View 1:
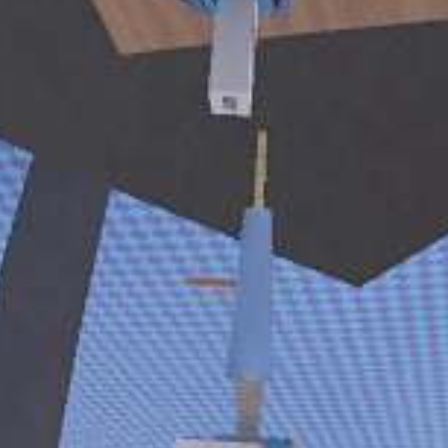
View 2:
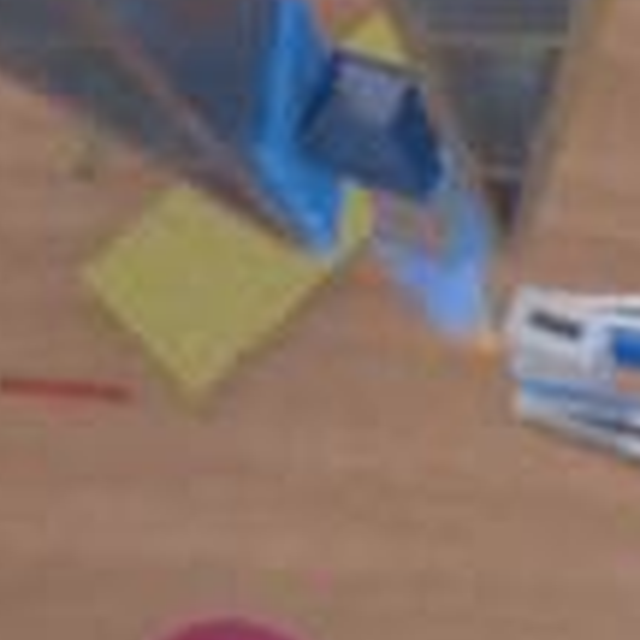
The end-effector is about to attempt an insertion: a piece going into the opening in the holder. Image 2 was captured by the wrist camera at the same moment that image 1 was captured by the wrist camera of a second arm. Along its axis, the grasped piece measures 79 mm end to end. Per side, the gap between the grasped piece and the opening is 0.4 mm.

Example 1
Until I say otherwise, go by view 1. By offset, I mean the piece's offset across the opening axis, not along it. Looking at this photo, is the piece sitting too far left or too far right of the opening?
It's sitting too far right.
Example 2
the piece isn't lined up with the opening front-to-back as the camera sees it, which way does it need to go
forward, toward the camera
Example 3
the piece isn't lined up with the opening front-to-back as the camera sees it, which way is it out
back, away from the camera
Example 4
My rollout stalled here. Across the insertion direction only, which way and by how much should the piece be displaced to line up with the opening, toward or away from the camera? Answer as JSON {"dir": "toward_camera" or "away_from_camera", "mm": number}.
{"dir": "toward_camera", "mm": 8.6}
